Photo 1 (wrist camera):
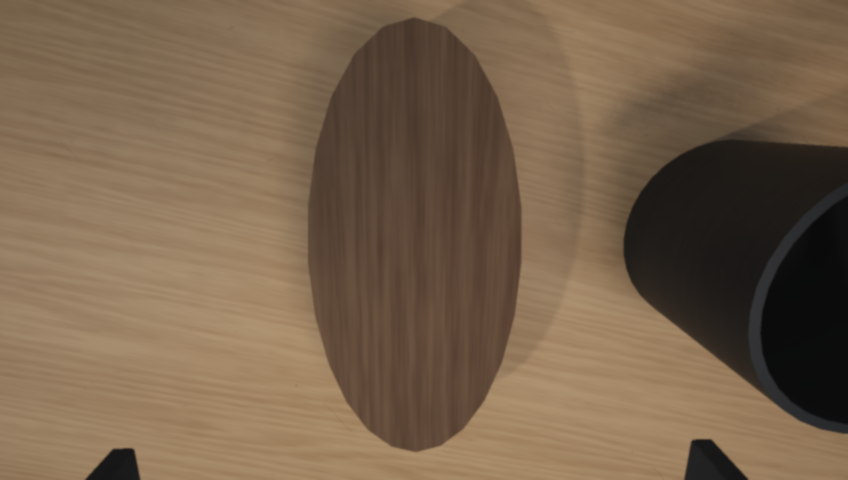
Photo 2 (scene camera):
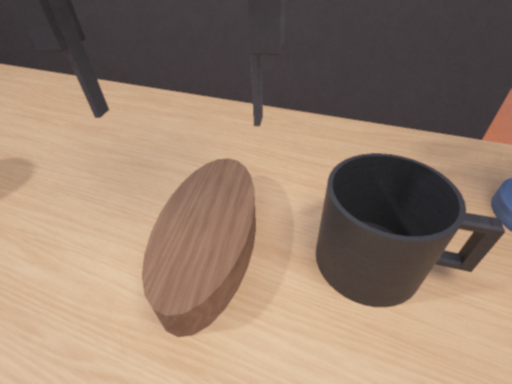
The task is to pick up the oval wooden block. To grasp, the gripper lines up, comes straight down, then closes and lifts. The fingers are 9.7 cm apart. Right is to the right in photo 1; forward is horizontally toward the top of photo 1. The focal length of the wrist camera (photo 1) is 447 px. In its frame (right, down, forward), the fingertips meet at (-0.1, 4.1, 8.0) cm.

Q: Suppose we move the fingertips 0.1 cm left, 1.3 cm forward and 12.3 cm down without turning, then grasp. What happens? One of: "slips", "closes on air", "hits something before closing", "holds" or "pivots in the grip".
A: holds

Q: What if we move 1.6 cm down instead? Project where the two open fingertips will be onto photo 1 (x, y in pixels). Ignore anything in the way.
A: (185, 417) and (642, 410)

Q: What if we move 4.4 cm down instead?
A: (236, 350) and (592, 346)

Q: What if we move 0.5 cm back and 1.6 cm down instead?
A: (188, 439) and (639, 432)

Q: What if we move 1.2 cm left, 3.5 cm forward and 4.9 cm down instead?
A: (184, 218) and (554, 216)
